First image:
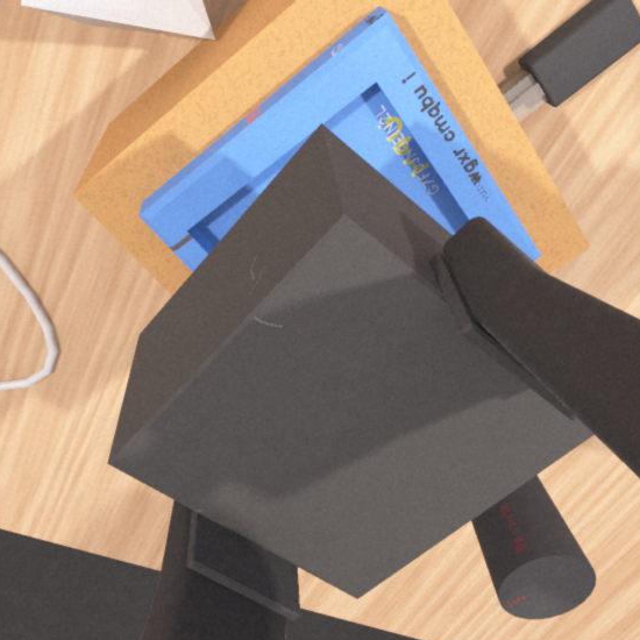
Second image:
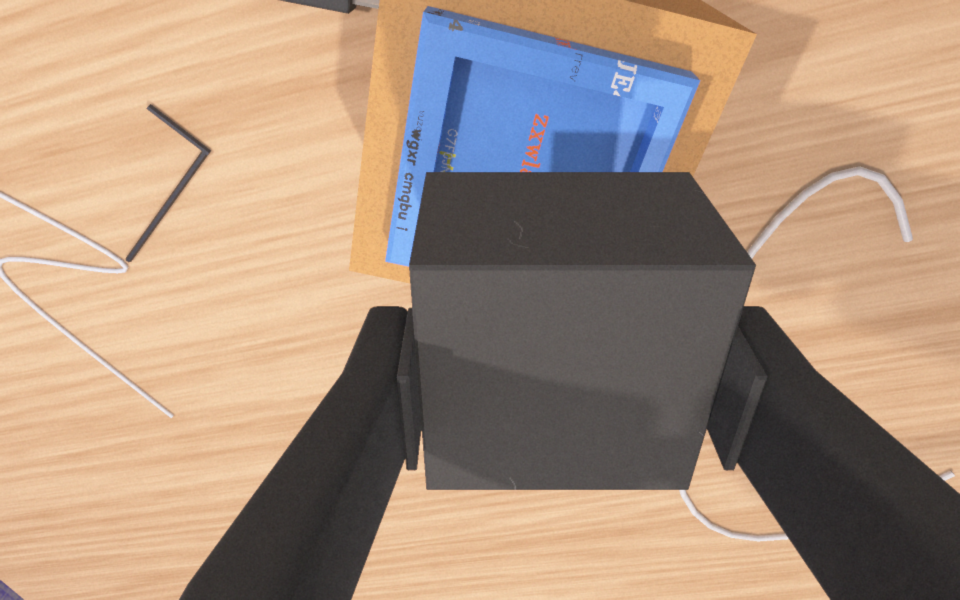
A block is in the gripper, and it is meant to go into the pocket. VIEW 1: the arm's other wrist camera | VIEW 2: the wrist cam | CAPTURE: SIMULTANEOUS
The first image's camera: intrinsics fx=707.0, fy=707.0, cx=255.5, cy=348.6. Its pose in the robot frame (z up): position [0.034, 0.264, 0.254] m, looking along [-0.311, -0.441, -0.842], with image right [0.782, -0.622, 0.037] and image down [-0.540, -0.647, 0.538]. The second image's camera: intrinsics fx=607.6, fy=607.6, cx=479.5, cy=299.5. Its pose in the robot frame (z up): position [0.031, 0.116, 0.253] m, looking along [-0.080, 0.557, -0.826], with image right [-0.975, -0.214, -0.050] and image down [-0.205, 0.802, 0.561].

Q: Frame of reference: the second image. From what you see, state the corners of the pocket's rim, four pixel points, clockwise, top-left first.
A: (455, 56), (664, 106), (595, 281), (419, 243)
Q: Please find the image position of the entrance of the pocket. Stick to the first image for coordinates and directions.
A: (344, 245)
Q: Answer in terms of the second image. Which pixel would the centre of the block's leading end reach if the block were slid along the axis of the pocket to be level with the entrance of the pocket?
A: (543, 207)
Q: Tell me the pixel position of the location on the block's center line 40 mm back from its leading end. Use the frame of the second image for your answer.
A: (568, 392)
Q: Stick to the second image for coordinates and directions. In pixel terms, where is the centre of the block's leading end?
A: (548, 281)
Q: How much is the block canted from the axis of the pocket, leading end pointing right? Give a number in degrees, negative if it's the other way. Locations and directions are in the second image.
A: -3
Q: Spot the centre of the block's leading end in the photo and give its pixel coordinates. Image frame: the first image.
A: (330, 316)
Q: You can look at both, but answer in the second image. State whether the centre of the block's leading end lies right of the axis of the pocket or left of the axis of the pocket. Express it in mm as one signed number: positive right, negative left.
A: +2.6
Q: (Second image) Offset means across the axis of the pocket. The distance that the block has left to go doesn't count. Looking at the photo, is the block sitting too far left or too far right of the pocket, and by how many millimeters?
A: Too far right, 2.6 mm
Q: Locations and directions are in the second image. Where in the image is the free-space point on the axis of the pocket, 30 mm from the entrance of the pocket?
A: (535, 227)
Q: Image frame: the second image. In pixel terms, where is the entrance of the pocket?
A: (532, 180)
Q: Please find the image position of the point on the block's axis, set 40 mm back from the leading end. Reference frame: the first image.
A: (352, 444)
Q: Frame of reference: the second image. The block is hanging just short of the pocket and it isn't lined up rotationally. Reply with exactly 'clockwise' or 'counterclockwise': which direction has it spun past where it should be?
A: counterclockwise
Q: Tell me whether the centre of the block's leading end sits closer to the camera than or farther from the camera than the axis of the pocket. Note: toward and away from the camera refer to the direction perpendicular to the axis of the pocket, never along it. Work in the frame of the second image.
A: farther
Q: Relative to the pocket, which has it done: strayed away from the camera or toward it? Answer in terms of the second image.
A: away
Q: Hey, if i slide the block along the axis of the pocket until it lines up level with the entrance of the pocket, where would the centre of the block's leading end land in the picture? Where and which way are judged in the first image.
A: (310, 236)
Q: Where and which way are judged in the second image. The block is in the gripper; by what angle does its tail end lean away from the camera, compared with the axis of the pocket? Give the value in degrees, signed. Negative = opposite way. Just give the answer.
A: +1
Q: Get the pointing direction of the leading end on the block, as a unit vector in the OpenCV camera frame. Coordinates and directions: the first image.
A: [0.00, -0.57, 0.82]
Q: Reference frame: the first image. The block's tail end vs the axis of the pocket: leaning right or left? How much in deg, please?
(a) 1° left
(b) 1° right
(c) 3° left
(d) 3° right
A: c
